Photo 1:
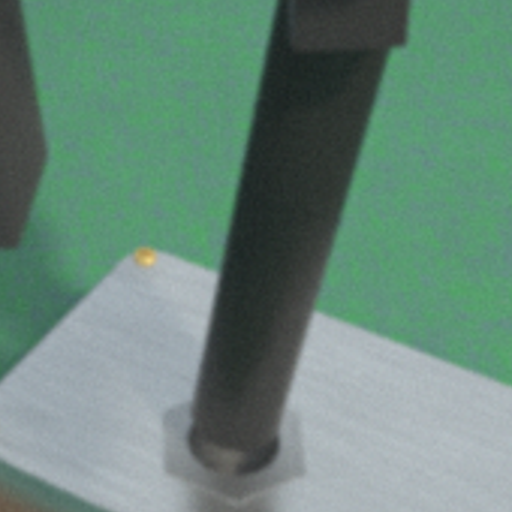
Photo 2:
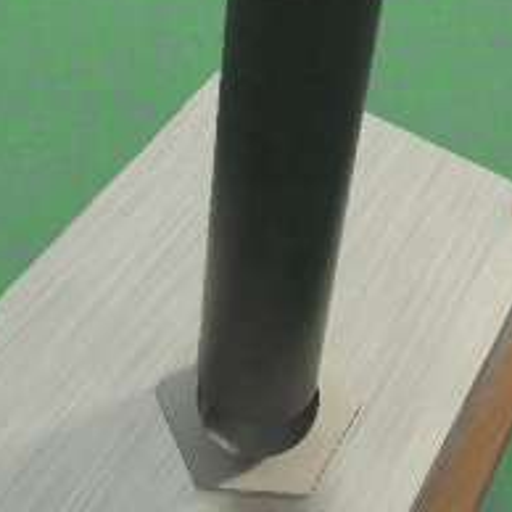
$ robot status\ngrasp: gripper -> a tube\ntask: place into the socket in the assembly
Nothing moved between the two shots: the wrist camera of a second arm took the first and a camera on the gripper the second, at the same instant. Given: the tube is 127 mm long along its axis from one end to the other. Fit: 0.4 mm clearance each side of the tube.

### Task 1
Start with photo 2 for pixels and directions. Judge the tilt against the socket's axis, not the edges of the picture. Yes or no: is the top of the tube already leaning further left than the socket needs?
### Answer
no
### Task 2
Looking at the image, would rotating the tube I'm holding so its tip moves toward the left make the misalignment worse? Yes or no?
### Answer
Yes
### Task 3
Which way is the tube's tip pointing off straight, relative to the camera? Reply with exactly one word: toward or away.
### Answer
toward
